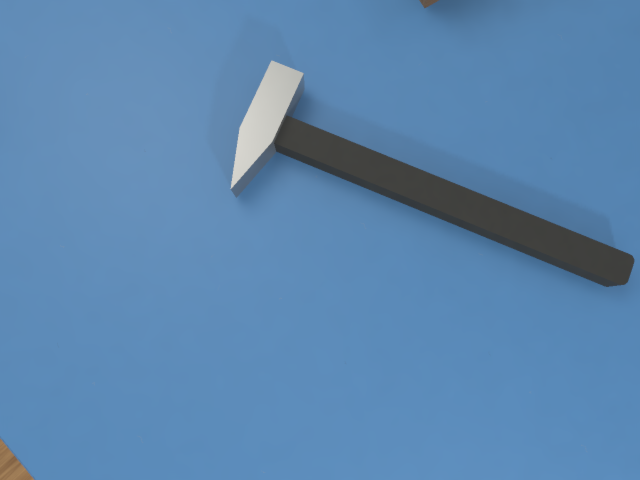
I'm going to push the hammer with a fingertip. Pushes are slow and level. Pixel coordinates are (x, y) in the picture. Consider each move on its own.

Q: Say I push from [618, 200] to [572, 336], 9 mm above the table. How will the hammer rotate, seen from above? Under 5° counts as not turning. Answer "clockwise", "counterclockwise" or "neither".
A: clockwise

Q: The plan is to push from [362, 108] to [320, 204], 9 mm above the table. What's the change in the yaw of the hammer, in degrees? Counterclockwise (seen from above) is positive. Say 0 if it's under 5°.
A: -44
